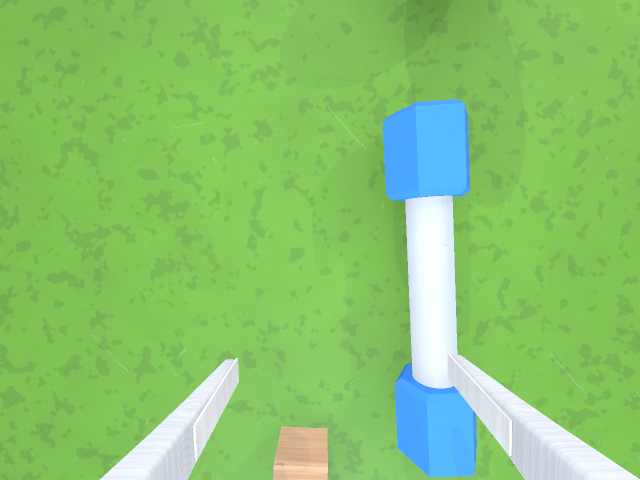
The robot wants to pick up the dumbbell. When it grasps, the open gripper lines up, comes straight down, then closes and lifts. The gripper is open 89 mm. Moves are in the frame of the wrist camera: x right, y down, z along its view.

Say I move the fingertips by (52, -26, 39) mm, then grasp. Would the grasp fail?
No

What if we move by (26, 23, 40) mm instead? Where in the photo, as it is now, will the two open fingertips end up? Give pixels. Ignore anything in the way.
(304, 379) and (463, 376)

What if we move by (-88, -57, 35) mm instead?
(95, 237) and (257, 233)

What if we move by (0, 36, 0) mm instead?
(238, 452) and (447, 449)

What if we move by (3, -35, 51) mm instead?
(267, 274) and (415, 270)

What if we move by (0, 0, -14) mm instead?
(228, 386) and (464, 381)

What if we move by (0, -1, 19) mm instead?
(249, 351) and (430, 347)
